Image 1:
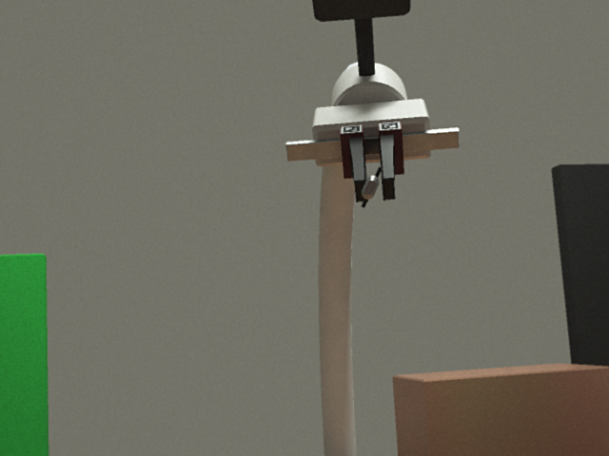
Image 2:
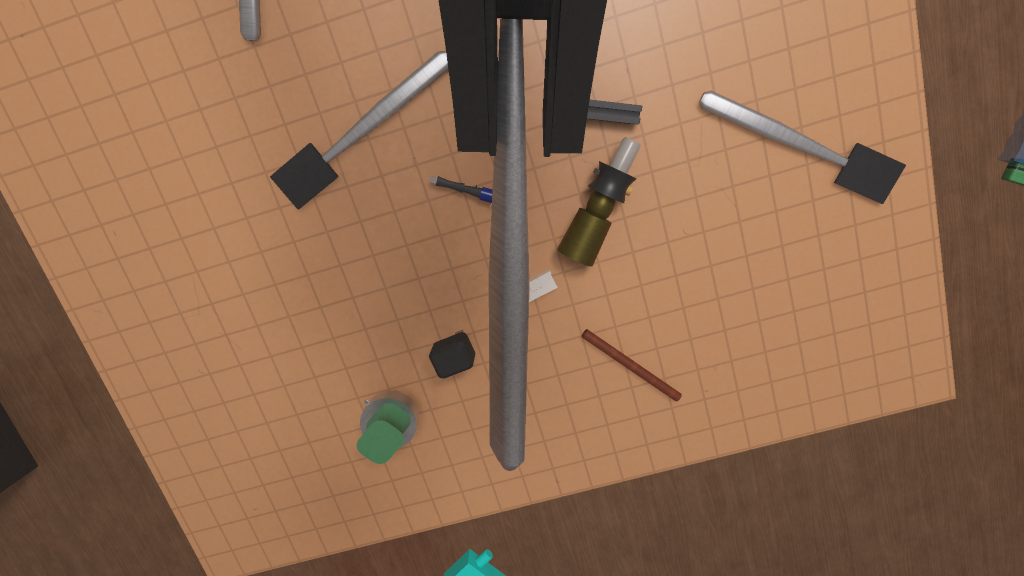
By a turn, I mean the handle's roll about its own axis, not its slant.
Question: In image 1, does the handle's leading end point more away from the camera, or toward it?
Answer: toward

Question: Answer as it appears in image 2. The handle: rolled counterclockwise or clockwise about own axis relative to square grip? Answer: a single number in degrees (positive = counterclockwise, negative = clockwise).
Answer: 28

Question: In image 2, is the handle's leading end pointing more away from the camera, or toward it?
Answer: away

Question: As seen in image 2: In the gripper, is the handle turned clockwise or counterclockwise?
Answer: counterclockwise
